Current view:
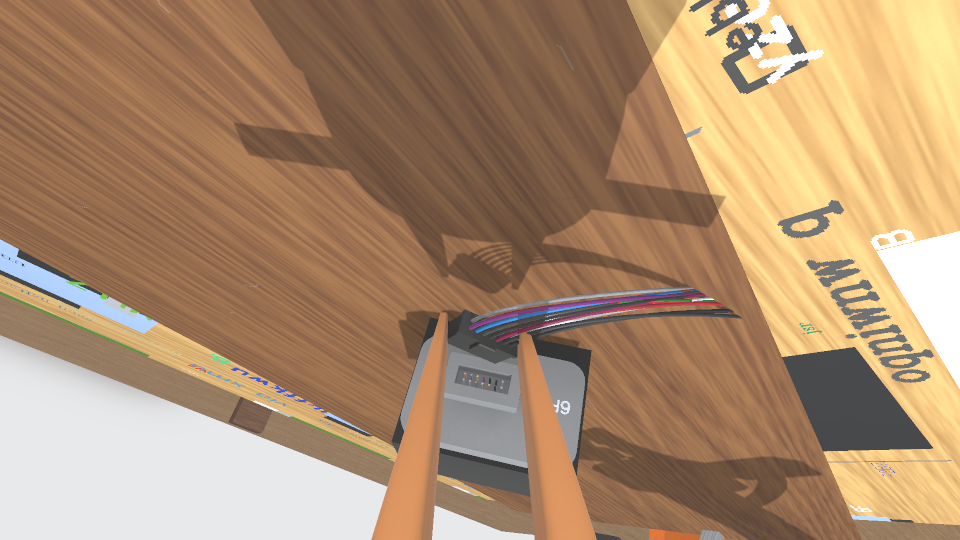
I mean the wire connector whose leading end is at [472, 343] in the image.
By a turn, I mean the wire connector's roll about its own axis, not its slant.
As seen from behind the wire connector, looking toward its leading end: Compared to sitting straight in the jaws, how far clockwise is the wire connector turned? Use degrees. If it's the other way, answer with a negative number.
17
